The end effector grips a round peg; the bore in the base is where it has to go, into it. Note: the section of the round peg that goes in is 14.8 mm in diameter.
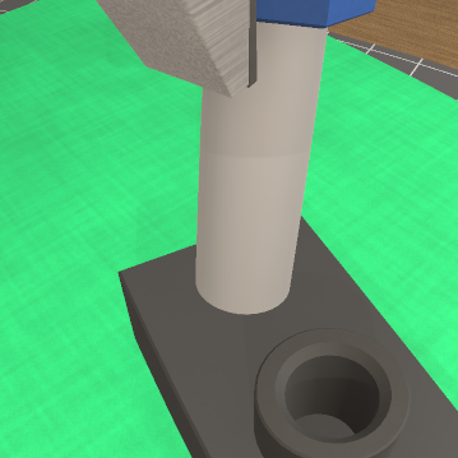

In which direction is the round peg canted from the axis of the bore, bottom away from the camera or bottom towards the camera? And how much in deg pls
10 deg towards
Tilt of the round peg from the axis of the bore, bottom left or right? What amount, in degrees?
3 deg left
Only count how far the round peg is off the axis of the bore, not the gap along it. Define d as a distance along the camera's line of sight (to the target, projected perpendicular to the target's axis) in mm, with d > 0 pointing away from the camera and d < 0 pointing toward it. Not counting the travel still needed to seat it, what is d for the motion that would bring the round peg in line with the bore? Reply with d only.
-11.3
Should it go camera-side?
Yes.
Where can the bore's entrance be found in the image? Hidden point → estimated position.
x=333, y=390
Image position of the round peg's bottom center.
x=242, y=290
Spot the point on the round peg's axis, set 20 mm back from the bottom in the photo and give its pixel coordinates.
x=251, y=182
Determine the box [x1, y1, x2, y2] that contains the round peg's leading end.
[207, 269, 276, 314]
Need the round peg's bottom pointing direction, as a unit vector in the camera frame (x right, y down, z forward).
[-0.09, 0.81, 0.58]
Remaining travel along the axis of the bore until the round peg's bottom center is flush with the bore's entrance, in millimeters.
9.2 mm
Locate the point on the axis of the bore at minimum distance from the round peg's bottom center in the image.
x=341, y=359
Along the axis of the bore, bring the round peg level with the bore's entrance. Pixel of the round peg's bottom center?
x=242, y=324
